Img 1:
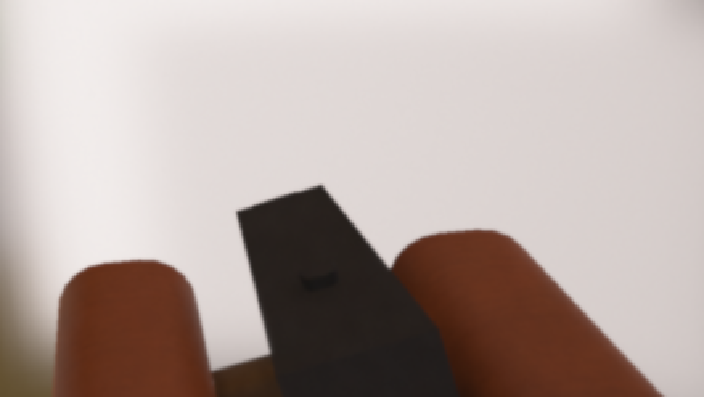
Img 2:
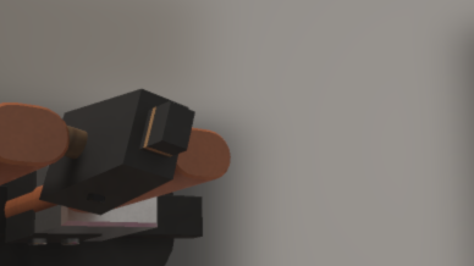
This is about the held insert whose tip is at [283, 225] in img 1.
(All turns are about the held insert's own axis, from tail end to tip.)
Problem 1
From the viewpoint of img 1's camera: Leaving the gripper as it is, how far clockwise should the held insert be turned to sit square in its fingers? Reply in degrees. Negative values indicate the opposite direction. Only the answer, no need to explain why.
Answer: 13

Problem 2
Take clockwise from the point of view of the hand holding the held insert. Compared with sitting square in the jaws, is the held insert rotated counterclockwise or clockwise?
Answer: counterclockwise

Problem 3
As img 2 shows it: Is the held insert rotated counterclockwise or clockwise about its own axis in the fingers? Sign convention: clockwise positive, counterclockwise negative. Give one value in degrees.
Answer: 13
